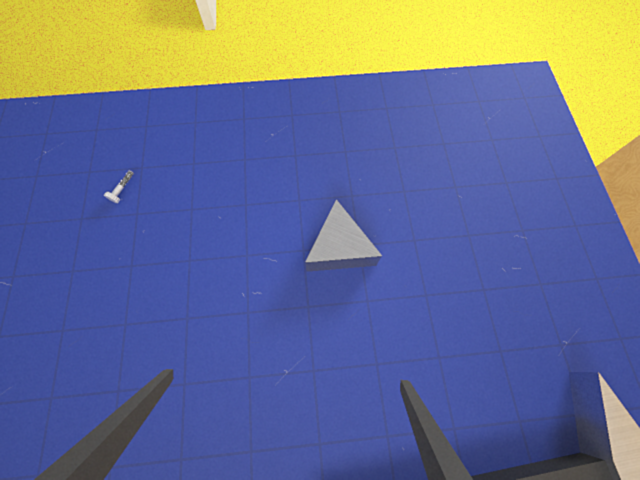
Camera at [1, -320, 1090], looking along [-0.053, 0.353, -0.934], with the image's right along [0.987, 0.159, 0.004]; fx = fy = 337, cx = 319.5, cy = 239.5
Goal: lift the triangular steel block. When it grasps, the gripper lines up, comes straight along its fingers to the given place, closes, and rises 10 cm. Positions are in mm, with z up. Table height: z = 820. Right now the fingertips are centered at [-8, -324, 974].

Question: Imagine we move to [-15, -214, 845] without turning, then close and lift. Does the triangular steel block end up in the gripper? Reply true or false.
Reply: false

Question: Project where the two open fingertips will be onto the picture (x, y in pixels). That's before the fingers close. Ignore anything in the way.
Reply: [274, 222] and [365, 226]
